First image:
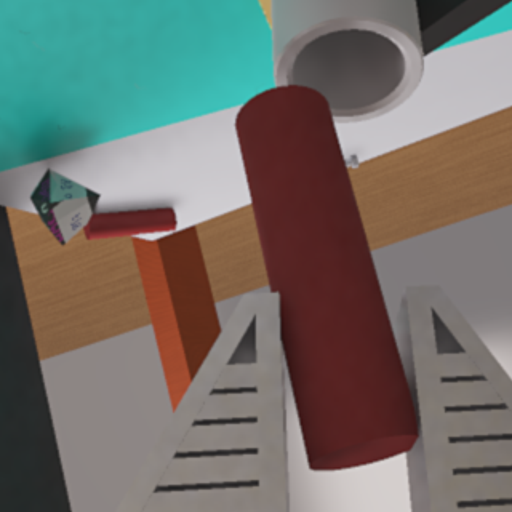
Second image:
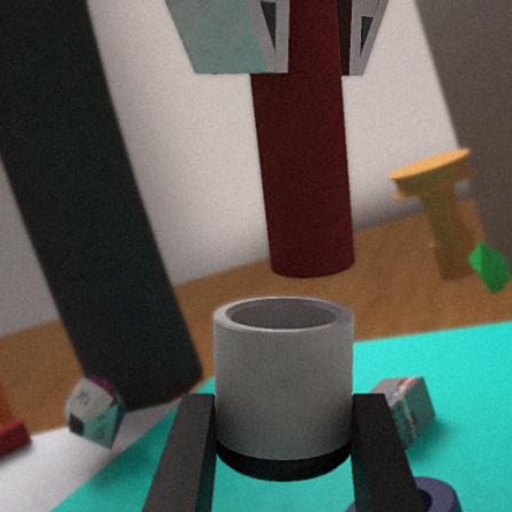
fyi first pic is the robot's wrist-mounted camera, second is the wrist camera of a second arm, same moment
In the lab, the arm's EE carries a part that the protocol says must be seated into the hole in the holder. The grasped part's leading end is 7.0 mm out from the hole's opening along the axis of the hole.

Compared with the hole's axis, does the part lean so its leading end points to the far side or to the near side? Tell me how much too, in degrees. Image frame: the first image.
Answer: 0.3° to the near side
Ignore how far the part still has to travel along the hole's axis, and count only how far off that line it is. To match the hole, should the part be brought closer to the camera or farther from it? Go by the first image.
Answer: Closer
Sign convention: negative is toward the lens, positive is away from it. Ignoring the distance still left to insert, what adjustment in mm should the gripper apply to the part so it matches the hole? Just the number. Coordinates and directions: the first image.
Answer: -1.4
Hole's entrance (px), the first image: [349, 76]
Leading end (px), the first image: [282, 119]
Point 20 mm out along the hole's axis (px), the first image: [358, 175]
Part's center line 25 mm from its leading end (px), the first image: [314, 247]
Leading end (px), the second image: [312, 263]
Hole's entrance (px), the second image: [283, 312]
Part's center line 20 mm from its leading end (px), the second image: [303, 161]
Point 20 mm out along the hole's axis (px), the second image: [283, 203]
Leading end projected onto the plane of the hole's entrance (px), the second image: [312, 298]
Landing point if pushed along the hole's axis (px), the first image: [281, 86]
